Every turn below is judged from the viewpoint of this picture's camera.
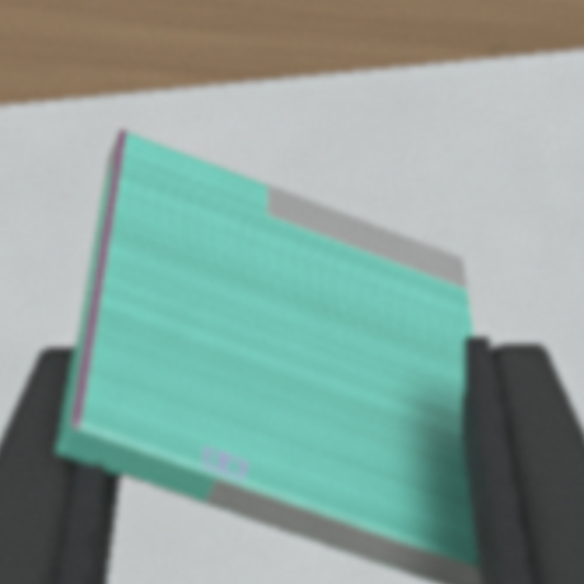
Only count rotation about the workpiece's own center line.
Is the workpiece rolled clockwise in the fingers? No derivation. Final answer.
yes
